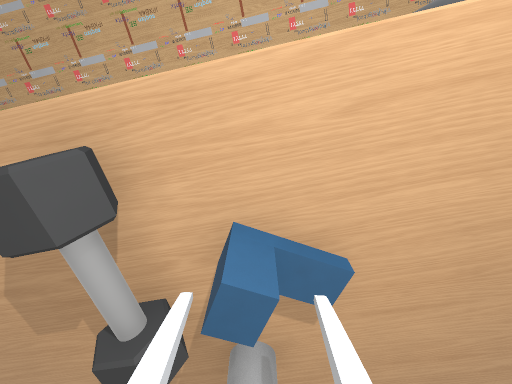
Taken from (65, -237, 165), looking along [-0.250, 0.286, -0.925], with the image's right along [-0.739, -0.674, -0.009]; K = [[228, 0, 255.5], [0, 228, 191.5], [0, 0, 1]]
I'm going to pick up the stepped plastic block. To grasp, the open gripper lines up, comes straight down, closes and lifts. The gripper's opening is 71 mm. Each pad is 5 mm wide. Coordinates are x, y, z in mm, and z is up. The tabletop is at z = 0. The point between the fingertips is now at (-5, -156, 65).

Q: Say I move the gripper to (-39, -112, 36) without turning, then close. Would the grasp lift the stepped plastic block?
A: No.
